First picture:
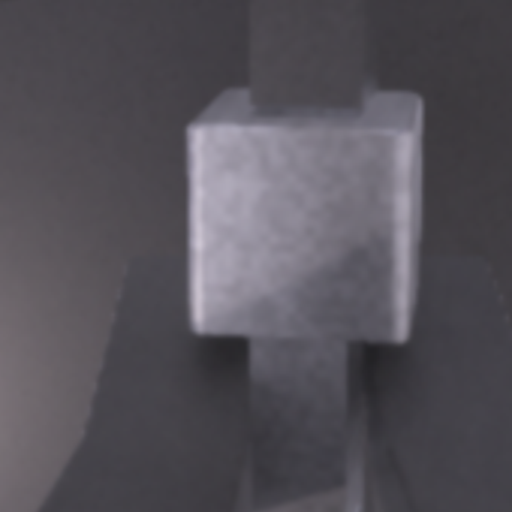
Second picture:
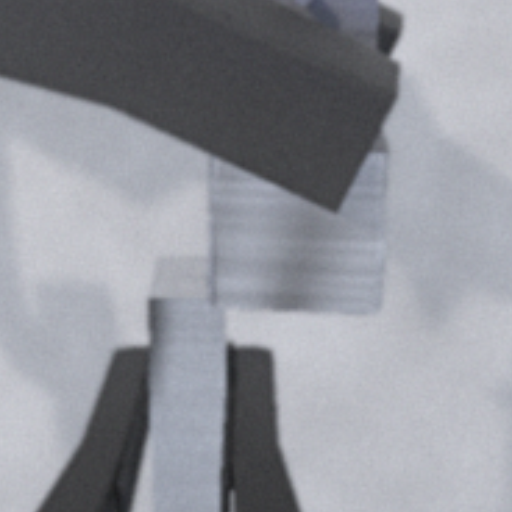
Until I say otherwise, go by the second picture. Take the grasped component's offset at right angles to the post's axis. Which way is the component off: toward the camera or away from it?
Toward the camera, 2.3 mm.
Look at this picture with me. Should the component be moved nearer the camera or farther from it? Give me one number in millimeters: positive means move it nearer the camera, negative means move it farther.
-2.3 mm
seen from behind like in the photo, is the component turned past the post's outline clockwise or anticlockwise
clockwise
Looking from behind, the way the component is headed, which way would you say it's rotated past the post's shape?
Clockwise.
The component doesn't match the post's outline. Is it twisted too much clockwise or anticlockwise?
clockwise
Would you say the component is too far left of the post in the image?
No
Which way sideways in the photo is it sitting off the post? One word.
right
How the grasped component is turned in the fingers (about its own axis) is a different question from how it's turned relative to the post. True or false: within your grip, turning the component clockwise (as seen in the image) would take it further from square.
False
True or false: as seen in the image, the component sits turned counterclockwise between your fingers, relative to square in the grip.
True
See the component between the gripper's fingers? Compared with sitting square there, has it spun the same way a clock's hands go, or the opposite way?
It has spun the opposite way to a clock's hands, by 10°.
